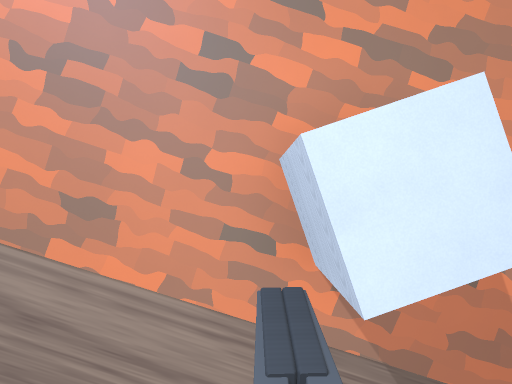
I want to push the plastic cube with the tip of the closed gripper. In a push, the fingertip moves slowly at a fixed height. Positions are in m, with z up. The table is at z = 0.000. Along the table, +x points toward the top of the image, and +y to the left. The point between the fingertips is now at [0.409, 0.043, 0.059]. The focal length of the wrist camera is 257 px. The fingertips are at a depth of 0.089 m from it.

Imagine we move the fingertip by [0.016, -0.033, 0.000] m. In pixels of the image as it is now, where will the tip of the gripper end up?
[375, 260]

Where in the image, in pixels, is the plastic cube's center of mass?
[376, 194]

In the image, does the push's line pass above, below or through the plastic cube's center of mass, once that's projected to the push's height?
Below it

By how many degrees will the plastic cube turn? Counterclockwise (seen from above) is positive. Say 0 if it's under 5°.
11

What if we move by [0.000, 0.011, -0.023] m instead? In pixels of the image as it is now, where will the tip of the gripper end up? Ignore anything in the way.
[248, 285]

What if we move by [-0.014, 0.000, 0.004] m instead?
[282, 355]
